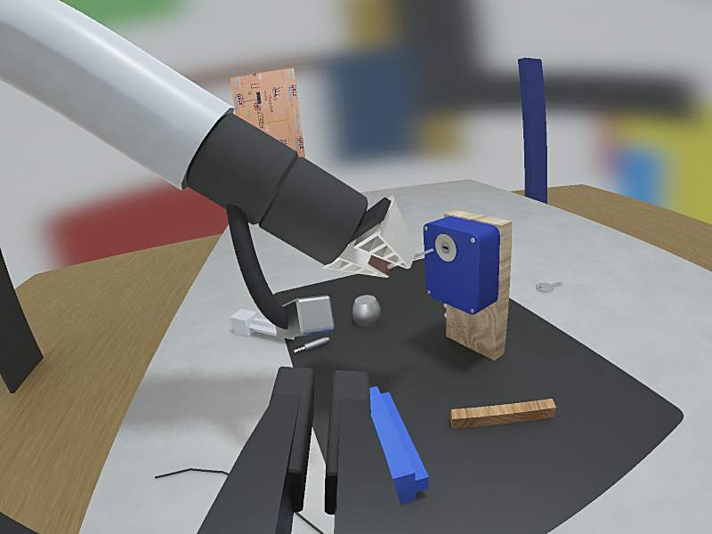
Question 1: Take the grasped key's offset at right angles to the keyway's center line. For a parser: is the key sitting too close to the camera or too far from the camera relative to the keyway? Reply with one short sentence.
It is too close to the camera.
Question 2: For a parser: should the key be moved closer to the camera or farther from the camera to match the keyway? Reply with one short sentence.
It should be moved farther from the camera.
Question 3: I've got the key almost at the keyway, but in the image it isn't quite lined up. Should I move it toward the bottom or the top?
bottom
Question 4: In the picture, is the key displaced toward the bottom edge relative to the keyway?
No
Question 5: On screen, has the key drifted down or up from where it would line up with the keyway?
Up
